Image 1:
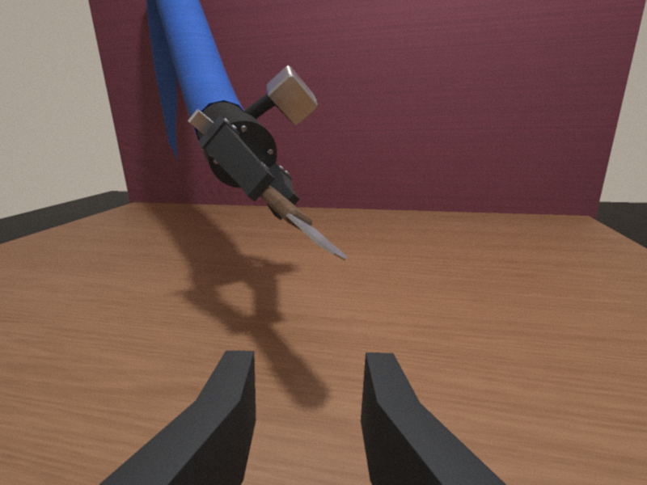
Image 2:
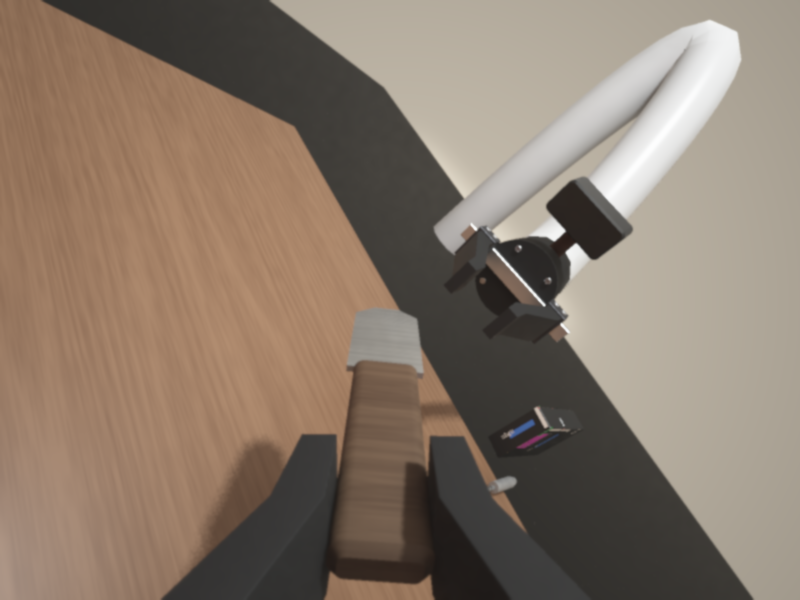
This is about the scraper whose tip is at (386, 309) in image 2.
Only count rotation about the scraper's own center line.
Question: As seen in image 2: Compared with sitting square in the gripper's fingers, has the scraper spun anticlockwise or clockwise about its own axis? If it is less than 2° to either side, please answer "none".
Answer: clockwise
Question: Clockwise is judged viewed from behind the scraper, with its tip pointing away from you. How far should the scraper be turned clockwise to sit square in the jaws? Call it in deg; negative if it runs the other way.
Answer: -6
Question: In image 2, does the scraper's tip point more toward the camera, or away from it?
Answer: away
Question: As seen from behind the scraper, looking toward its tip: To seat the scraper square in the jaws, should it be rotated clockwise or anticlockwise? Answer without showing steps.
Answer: anticlockwise
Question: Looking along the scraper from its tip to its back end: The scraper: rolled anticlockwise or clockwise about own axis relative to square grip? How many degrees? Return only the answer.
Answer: anticlockwise, 6°
